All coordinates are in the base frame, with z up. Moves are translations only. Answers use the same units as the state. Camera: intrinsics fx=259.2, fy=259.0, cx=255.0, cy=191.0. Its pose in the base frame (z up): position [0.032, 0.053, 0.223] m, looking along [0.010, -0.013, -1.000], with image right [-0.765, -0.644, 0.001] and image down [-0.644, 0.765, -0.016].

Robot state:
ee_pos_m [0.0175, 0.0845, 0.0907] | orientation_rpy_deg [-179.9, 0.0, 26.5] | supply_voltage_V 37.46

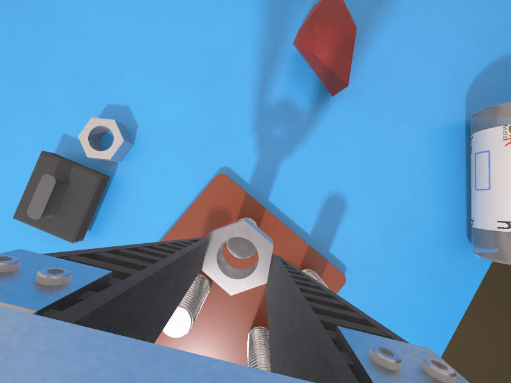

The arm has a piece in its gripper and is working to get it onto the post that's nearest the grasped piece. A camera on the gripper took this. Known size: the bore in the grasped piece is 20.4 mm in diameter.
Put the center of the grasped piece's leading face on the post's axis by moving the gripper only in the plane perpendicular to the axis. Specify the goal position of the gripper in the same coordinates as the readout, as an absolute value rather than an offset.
[0.0189, 0.0823, 0.0907]
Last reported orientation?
[-179.9, 0.0, 26.5]
